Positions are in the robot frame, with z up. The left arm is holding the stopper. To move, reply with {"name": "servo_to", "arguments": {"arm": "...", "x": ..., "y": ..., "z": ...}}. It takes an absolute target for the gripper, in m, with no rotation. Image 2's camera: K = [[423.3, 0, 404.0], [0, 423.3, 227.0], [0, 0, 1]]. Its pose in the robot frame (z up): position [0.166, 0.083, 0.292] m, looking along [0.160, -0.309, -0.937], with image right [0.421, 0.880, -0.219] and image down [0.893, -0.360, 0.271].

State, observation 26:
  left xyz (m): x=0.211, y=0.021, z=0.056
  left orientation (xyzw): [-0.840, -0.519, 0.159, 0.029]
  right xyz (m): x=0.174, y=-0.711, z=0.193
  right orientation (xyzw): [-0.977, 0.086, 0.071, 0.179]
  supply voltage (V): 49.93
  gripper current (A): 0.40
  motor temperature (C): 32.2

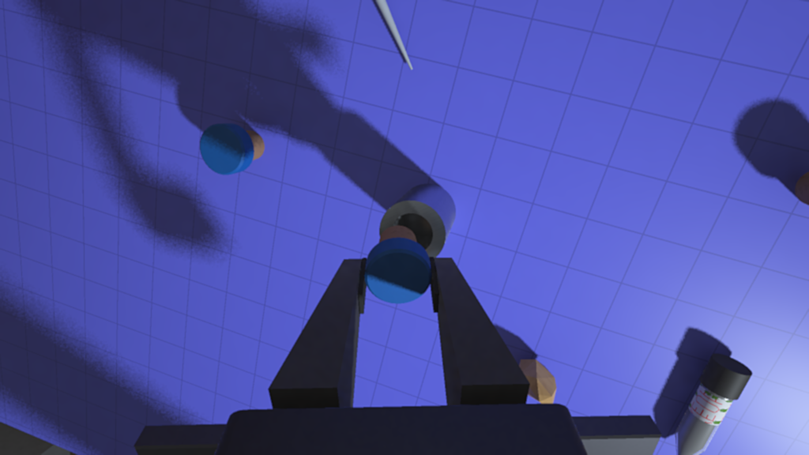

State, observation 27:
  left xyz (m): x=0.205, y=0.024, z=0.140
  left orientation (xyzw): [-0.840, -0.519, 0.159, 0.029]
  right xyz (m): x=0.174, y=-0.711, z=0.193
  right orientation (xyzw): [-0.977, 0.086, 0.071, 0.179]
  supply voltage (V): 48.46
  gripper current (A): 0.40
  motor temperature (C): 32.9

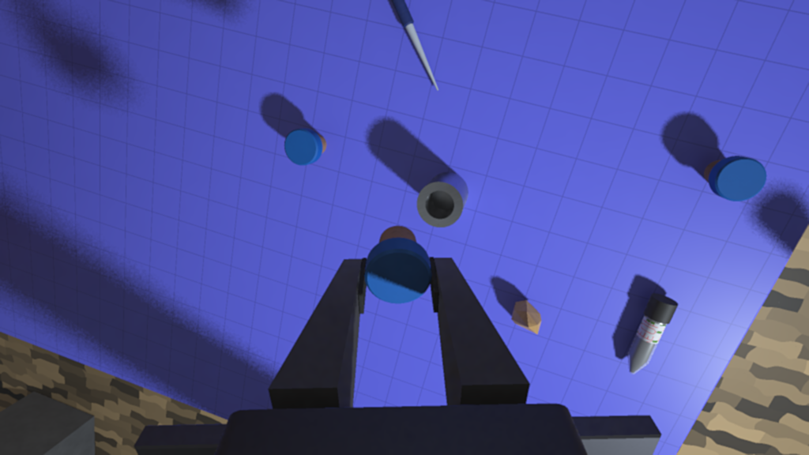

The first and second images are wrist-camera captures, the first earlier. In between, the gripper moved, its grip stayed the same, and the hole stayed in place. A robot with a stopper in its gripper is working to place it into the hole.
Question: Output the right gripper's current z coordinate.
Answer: 0.193 m
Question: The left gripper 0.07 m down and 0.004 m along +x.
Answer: {"name": "servo_to", "arguments": {"arm": "left", "x": 0.209, "y": 0.024, "z": 0.070}}
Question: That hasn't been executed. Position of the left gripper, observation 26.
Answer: x=0.211, y=0.021, z=0.056
